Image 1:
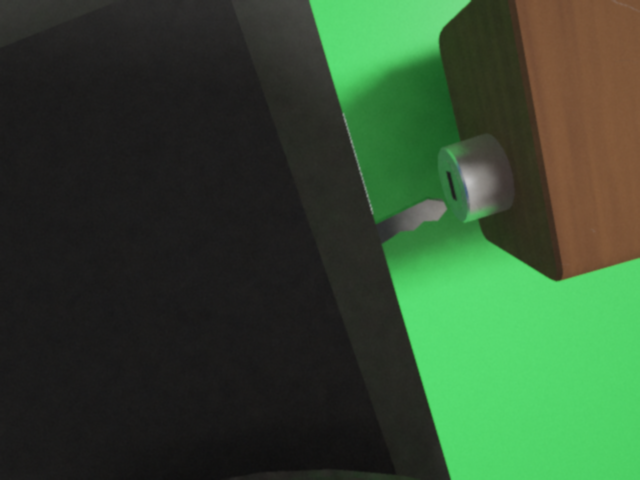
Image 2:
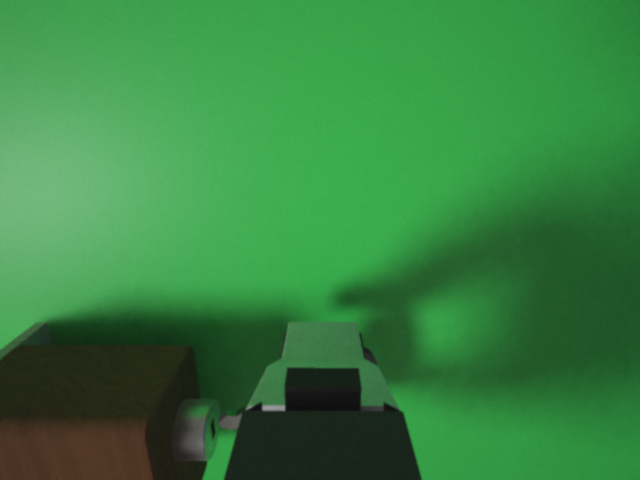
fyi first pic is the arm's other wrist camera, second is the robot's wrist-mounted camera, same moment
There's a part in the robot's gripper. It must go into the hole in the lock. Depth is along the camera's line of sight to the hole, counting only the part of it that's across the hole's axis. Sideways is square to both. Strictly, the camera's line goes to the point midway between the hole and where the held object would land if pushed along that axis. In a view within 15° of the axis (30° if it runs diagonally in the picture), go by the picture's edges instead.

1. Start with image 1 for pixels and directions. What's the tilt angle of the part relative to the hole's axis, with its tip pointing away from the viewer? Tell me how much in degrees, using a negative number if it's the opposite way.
-13

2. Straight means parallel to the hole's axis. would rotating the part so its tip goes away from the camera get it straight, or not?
yes

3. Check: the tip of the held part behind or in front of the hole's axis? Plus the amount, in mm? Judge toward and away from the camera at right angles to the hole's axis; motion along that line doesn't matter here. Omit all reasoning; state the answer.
0.4 mm behind

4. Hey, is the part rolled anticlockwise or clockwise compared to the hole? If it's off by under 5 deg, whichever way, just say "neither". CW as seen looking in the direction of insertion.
neither
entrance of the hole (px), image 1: [451, 185]
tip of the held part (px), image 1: [444, 204]
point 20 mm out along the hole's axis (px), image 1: [371, 211]
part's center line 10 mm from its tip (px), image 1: [406, 221]
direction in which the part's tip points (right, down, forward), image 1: [0.85, -0.42, -0.31]
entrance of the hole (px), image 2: [212, 429]
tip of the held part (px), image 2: [219, 421]
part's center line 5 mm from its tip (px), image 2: [234, 417]
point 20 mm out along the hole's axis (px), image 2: [272, 429]
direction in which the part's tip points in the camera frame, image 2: [-0.97, 0.24, -0.10]
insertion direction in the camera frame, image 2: [-1.00, 0.00, 0.01]
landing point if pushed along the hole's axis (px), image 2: [211, 421]
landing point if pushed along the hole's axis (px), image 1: [455, 200]
